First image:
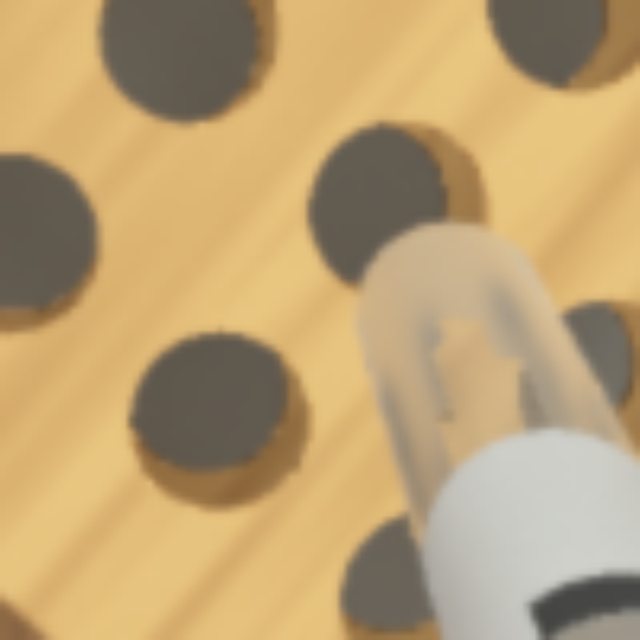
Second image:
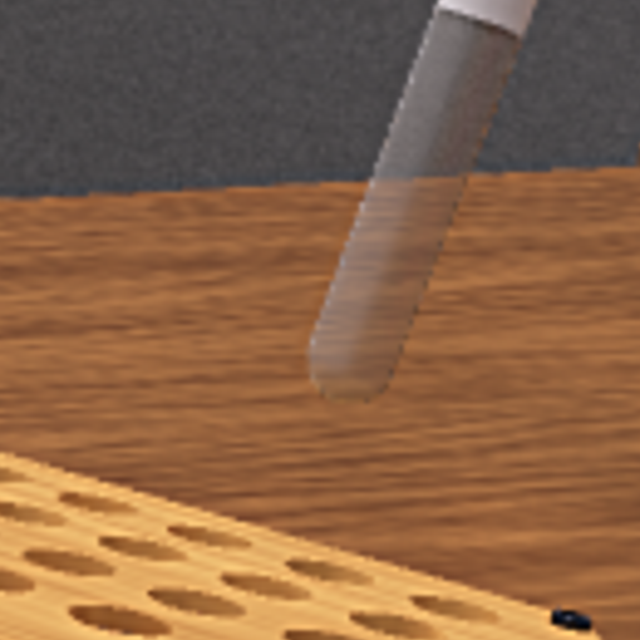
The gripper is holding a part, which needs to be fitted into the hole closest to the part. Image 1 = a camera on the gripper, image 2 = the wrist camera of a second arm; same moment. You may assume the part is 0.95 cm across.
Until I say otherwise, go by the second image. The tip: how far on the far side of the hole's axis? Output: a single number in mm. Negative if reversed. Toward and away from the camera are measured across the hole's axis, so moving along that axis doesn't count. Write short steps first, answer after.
Tip at (335, 401), hole at (266, 586)
Gap along the axis ≈ 21.3 mm
Pushed straight in, it lands at (299, 590)
Its miss has a component of 2.4 px farther from the camera
Scale that way ≈ 1.93 px/mm
Offset = 2.4 / 1.93 = 1.2 mm
Answer: 1.2
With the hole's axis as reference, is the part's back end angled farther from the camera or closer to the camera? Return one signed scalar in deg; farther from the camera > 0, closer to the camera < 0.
2
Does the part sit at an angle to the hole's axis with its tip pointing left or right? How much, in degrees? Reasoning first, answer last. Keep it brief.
Tip at (335, 401)
30 mm back along its center line: (434, 139)
If it were straight, that would be at (387, 127)
The difference has a component of 49.0 px right
At about 9.48 px/mm, that's 49.0 / 9.48 = 5.2 mm
Its back end leans asin(5.2 / 30) = 10° that way, so its tip points left
Answer: 10 deg left
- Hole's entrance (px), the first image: (398, 211)
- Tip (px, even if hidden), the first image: (442, 296)
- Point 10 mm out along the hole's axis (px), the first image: (416, 216)
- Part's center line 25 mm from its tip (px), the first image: (496, 426)
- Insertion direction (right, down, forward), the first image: [-0.01, 0.00, 1.00]
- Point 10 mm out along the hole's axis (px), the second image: (282, 497)
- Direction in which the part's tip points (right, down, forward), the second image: [-0.34, 0.93, 0.11]
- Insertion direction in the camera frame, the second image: [-0.17, 0.98, 0.13]
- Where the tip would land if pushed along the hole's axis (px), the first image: (402, 277)
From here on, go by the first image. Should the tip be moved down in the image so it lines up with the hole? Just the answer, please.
No
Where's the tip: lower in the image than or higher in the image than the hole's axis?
Lower
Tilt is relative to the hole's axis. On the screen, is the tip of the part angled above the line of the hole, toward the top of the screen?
Yes
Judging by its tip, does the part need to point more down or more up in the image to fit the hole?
down
